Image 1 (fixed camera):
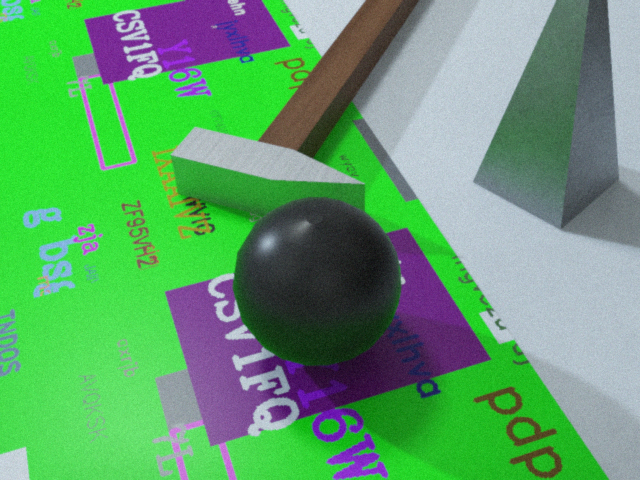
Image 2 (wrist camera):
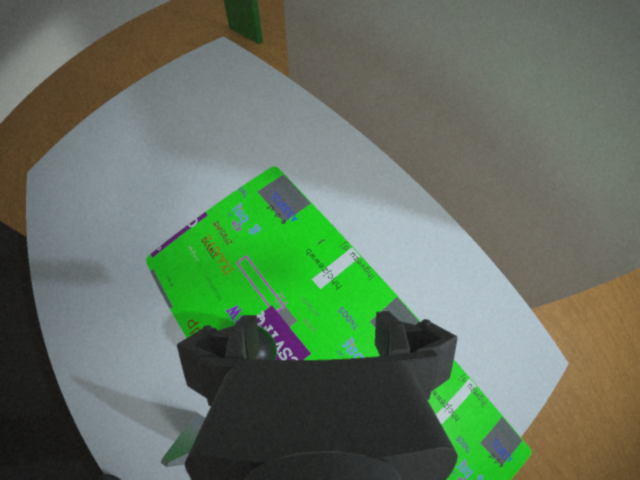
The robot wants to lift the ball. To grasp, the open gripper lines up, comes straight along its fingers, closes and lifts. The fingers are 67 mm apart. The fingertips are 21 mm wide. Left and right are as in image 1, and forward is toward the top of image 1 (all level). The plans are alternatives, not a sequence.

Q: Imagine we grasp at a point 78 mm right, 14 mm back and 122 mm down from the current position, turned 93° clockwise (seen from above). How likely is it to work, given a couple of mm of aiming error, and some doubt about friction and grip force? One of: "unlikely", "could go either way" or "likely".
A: could go either way

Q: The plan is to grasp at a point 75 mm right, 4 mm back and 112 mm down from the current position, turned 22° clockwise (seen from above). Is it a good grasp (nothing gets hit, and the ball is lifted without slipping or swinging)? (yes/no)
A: no

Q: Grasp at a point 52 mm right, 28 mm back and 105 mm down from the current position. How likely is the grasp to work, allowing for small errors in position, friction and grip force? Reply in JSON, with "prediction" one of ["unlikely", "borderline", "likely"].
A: {"prediction": "unlikely"}

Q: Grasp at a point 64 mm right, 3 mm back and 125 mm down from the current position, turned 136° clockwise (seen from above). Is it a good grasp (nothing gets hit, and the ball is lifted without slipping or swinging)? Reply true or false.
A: true

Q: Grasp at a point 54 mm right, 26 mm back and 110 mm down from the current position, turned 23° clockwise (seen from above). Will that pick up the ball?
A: No

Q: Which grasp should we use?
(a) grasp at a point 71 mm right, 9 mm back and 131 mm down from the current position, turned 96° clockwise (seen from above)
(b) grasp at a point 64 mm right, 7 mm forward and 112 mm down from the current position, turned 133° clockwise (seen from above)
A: (a)

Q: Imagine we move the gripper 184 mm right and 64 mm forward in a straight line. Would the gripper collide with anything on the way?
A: No

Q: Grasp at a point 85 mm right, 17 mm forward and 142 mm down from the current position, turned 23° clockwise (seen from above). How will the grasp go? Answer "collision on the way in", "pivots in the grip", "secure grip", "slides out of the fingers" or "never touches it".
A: collision on the way in

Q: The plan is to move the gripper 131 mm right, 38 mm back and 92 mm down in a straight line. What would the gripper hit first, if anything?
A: Nothing

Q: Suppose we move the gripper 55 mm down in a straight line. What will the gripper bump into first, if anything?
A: Nothing
